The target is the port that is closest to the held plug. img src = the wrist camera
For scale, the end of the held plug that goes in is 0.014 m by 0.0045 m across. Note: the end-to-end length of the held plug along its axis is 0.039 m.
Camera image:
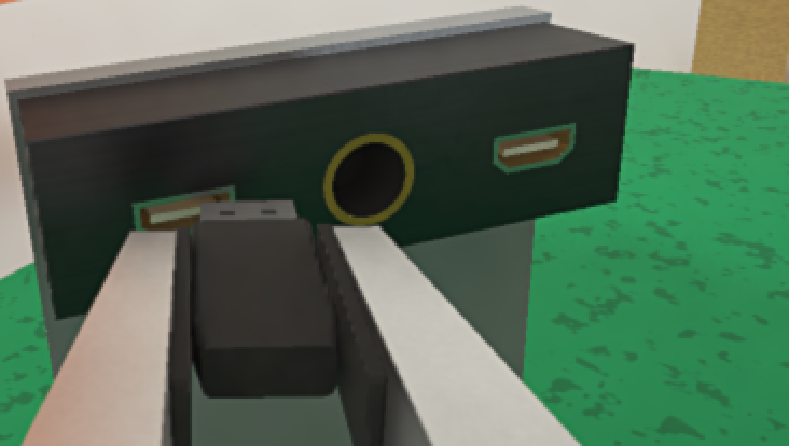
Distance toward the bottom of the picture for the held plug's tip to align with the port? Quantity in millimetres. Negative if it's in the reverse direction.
2.2

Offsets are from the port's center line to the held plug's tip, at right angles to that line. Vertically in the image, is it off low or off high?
High

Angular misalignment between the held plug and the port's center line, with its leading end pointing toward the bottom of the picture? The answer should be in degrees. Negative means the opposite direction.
-2

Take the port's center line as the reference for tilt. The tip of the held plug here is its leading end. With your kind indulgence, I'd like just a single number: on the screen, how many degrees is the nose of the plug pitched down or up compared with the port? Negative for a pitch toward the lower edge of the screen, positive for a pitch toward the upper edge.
+2°

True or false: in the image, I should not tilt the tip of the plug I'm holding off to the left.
False

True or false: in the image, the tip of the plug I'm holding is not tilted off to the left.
True

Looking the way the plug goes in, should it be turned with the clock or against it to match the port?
Against it

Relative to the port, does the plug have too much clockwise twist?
Yes.

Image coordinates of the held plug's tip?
(246,213)

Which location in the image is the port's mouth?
(186,215)

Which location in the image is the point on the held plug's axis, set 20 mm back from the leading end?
(256,281)

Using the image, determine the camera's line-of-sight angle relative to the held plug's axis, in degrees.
26

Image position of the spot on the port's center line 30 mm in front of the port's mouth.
(248,311)

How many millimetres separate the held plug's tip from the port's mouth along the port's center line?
6.7 mm

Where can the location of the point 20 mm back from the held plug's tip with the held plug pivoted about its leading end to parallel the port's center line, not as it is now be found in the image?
(297,275)

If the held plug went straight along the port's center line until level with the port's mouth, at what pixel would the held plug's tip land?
(232,197)

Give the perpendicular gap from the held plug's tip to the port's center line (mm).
8.1
